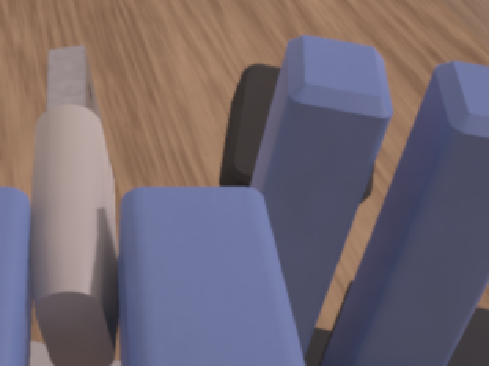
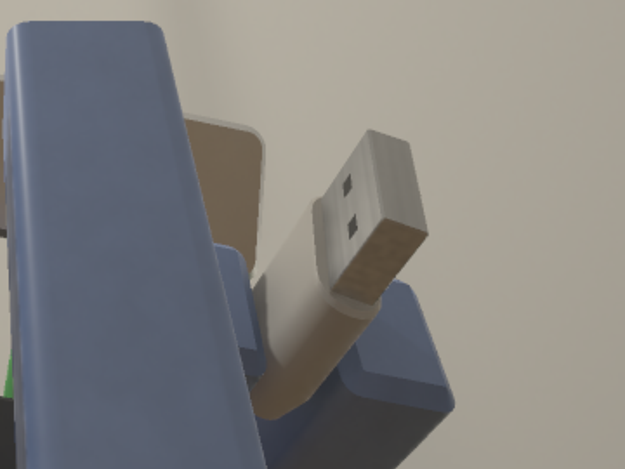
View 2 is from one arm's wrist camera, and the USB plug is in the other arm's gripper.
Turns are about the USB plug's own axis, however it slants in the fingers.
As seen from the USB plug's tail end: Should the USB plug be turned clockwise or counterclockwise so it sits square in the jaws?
clockwise

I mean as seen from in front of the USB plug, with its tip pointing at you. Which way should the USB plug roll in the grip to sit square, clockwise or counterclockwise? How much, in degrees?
counterclockwise, 11°

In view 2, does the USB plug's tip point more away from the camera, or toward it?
toward

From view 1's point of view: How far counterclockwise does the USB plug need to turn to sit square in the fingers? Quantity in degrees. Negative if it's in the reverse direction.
-11

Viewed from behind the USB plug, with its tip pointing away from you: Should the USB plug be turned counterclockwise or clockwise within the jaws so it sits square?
clockwise
